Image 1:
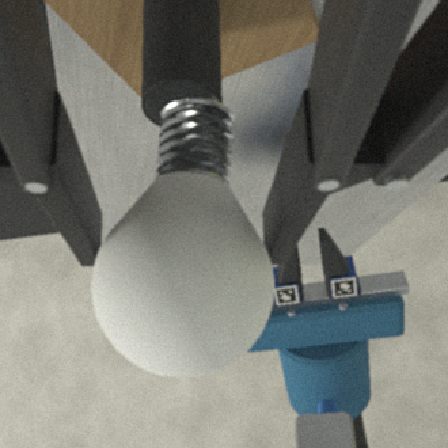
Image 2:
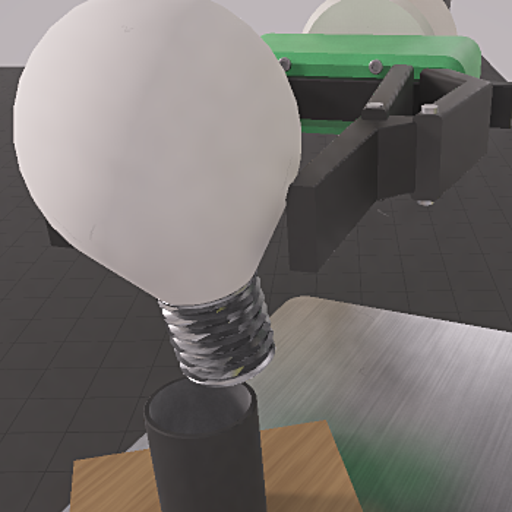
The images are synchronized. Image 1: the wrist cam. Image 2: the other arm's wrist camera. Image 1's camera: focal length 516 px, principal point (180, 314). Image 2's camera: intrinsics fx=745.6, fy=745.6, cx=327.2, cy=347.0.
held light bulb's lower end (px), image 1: (198, 115)
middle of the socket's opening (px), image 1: (181, 107)
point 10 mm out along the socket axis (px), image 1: (181, 131)
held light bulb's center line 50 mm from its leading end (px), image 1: (185, 257)
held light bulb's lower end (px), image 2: (229, 358)
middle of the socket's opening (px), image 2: (200, 402)
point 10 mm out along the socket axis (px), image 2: (195, 370)
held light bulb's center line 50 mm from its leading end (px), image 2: (176, 183)
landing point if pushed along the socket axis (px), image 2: (232, 388)
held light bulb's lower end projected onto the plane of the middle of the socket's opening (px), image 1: (197, 91)
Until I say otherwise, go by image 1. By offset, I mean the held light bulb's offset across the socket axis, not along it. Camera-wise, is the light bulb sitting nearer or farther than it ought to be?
nearer
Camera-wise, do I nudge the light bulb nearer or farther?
farther
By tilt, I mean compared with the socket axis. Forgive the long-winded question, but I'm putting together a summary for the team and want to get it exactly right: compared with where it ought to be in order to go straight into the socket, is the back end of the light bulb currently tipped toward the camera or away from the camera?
Away
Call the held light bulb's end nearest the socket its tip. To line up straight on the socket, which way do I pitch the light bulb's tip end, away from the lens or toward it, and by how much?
Away from the lens, 8°
